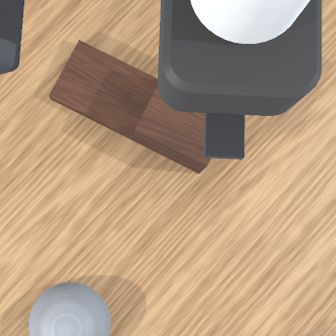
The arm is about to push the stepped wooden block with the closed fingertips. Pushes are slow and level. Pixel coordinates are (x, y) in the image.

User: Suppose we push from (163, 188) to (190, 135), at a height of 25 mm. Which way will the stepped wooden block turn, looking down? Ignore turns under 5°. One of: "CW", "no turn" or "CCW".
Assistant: CCW
